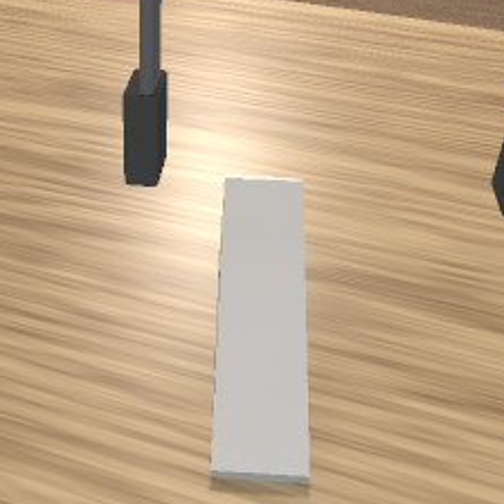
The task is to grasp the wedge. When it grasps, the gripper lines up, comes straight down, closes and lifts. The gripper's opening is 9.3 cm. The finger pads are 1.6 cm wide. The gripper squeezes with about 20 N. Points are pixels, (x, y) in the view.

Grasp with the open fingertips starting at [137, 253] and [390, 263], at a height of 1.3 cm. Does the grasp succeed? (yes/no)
yes
